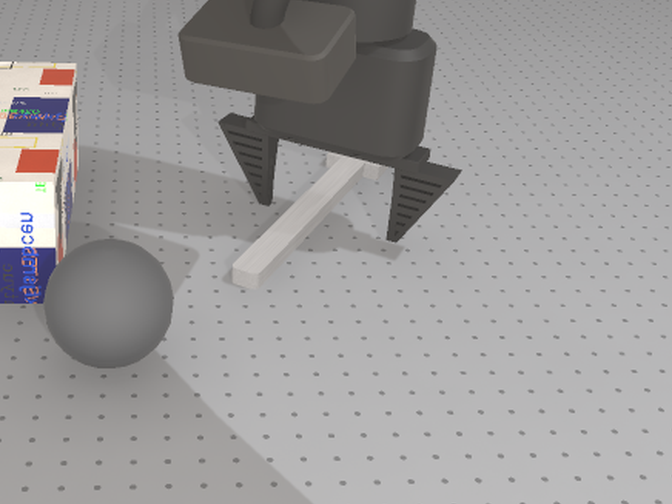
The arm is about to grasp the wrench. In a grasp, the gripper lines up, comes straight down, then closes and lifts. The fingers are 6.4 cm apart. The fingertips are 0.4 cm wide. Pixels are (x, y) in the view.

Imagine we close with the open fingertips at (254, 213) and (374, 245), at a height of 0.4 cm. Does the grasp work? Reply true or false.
true
